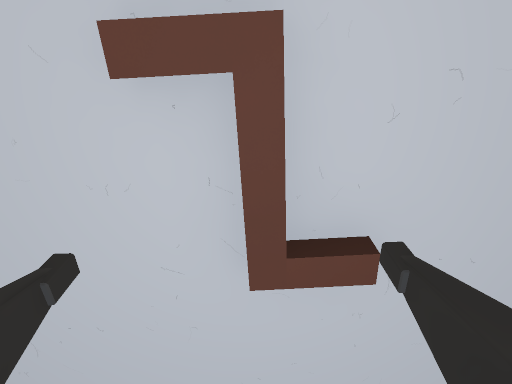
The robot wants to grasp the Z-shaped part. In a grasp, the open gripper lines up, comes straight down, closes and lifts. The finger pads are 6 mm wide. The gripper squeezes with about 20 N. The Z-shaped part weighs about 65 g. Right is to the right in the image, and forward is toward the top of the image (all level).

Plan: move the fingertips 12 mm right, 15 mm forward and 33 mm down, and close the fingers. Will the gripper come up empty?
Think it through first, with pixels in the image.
Open fingertips: (137, 184) and (383, 175)
Their height above the table: 23 mm
Way in: clear.
Between the pads: nothing. They close 7 mm short of it.
Answer: Yes.
